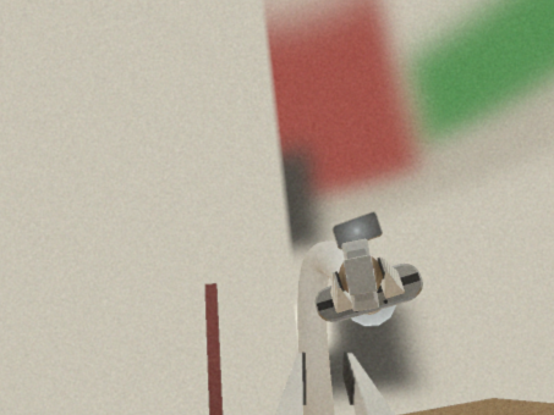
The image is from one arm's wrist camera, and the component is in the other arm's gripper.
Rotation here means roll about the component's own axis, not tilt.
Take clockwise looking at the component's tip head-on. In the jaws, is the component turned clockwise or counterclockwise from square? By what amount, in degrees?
8° clockwise
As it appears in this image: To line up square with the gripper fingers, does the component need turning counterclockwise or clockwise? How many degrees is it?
8° counterclockwise
